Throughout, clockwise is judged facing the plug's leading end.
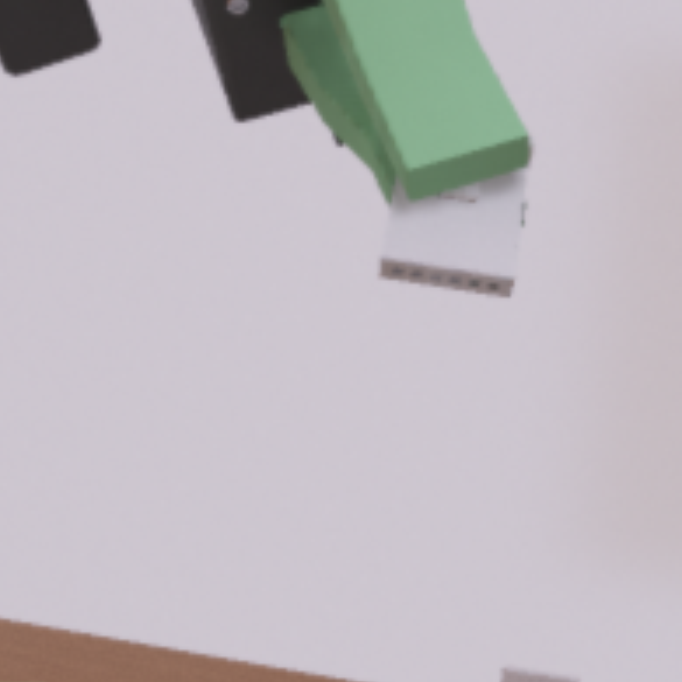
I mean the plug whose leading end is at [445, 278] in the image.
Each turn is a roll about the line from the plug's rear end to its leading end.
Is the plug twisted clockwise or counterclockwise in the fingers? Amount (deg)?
6° clockwise
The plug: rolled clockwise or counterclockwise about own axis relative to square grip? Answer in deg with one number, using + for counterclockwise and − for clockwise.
-6
